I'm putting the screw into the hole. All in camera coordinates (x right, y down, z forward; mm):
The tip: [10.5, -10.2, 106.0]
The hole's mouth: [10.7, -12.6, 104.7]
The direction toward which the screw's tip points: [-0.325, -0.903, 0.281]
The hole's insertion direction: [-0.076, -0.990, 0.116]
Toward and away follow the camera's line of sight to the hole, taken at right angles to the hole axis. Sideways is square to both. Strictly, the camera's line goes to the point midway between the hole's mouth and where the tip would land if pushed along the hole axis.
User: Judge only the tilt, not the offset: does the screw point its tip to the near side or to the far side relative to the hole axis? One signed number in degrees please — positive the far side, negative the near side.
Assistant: 9

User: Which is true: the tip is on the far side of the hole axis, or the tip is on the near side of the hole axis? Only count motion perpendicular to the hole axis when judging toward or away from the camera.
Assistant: far side

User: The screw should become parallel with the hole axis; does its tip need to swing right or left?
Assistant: right

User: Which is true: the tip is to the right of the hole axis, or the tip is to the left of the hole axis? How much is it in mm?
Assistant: 0.5 mm left
